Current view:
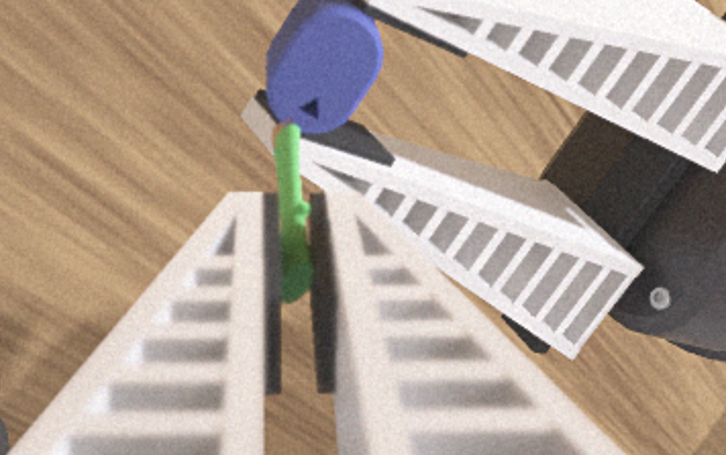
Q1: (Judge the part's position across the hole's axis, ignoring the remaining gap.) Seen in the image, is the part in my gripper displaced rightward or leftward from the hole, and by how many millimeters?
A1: Leftward, 4.4 mm
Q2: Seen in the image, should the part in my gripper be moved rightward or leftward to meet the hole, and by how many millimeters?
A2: Rightward, 4.4 mm
